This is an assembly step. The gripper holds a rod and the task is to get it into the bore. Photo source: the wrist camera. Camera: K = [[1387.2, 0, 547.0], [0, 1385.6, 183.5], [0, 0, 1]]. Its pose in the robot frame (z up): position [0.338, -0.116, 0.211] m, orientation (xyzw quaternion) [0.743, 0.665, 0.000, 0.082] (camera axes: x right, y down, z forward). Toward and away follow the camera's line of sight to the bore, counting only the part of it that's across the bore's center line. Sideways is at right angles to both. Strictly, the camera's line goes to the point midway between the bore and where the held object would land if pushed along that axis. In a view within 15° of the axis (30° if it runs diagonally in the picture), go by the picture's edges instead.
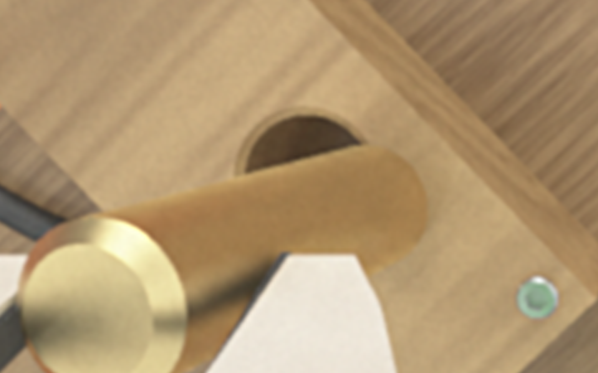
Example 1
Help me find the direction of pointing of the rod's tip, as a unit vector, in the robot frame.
[0.01, 0.12, -0.99]

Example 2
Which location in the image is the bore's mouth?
(306, 181)

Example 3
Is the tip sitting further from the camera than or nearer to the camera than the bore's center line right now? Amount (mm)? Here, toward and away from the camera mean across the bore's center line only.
7.1 mm nearer

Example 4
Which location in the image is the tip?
(374, 204)

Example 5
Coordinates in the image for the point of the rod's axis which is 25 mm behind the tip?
(297, 234)

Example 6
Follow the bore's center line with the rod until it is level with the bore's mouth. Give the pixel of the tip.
(376, 204)

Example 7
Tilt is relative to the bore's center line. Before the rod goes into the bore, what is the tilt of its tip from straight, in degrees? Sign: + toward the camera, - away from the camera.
+6°

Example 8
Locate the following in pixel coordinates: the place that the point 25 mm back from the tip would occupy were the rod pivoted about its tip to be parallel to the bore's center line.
(323, 234)

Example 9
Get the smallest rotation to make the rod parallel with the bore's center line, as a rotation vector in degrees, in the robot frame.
[-7, 1, 0]

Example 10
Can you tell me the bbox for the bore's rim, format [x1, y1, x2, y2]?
[242, 115, 370, 246]

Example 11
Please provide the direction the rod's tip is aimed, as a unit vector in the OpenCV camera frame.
[0.23, -0.12, 0.97]

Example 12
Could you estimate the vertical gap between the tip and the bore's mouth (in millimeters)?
0.9

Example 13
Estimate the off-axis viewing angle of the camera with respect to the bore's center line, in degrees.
18

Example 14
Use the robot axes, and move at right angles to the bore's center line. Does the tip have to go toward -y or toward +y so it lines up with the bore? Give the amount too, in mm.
9.0 mm -y
